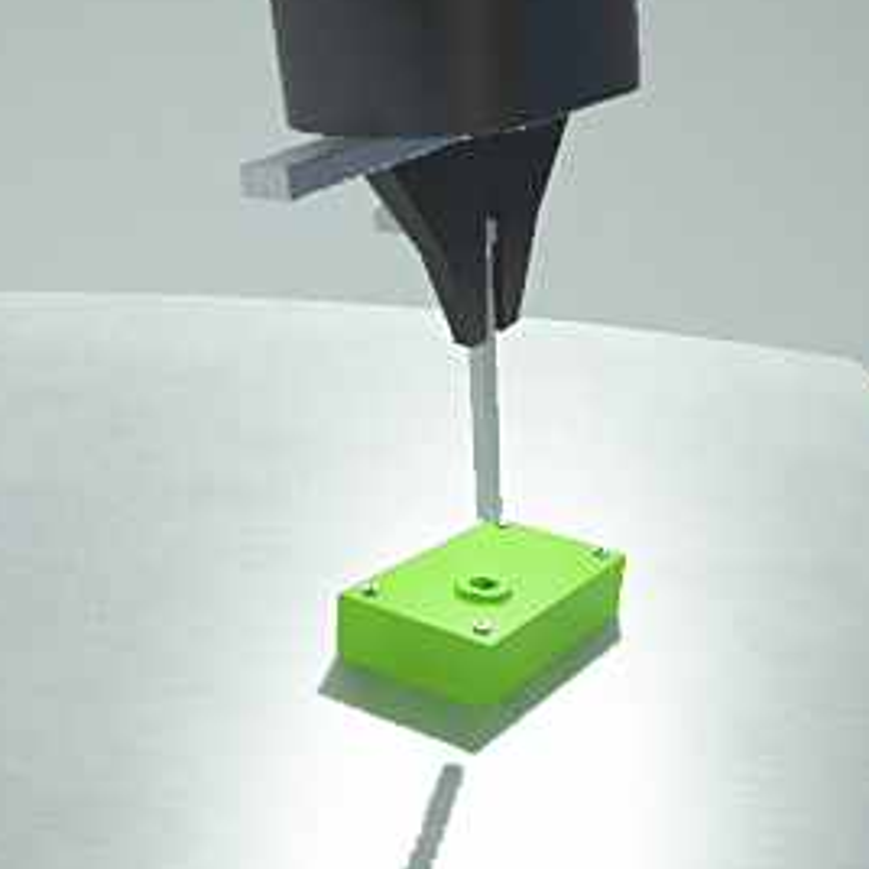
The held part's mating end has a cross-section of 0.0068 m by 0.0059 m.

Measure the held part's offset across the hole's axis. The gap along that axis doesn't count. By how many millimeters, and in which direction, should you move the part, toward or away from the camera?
6 mm away from the camera
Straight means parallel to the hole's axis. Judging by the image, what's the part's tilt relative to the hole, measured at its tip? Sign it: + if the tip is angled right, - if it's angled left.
6°
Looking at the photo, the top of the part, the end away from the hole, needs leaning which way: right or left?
right
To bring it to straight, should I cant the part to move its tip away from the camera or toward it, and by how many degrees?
Tip toward the camera, 11°
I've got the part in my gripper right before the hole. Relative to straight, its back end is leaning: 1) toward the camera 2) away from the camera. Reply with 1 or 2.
1
